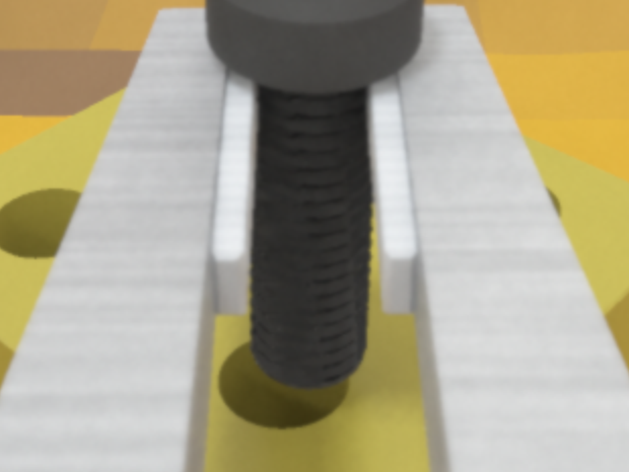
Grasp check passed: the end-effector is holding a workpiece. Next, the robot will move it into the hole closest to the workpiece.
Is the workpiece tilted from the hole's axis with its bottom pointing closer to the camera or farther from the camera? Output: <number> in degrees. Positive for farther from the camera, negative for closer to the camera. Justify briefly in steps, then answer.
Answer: If it were straight, the workpiece would be seen about 47° from end-on
It's seen about 43° from end-on
Its tail end leans 47 - 43 = 4° closer to the camera, so its bottom points farther from the camera
So: 4

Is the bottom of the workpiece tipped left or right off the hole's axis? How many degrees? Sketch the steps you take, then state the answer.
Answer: Bottom at (308, 347)
30 mm back along its center line: (312, 111)
If it were straight, that would be at (304, 98)
The difference has a component of 7.4 px right
At about 11.09 px/mm, that's 7.4 / 11.09 = 0.7 mm
Its tail end leans asin(0.7 / 30) = 1° that way, so its bottom points left
So: 1 deg left

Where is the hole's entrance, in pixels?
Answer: (283, 379)

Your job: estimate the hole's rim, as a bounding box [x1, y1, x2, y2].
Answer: [218, 333, 349, 428]

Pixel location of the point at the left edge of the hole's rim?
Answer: (217, 380)

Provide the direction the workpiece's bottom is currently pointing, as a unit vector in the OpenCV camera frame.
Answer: [0.00, 0.84, 0.54]

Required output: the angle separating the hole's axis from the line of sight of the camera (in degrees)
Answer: 46

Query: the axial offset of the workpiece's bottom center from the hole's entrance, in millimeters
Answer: 4.0

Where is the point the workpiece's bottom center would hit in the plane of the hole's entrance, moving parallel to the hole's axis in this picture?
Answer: (308, 377)

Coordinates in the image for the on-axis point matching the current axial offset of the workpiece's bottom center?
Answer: (282, 349)
